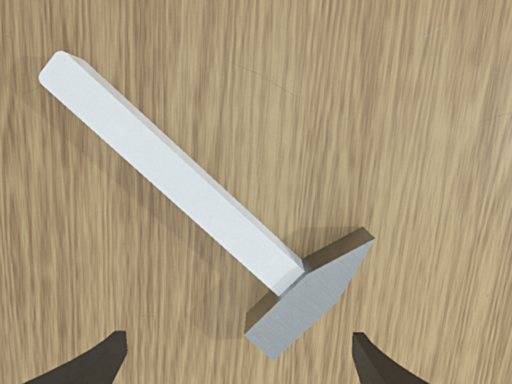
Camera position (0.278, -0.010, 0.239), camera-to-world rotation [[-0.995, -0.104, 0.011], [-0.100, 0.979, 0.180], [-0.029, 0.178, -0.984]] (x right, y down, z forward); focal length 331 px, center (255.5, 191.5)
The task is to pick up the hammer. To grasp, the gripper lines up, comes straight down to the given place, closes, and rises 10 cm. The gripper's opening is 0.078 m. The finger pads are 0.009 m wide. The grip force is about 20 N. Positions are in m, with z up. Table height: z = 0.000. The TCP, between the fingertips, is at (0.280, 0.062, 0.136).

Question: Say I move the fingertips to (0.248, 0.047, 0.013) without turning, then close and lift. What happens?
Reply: A finger hits the hammer on the way in.
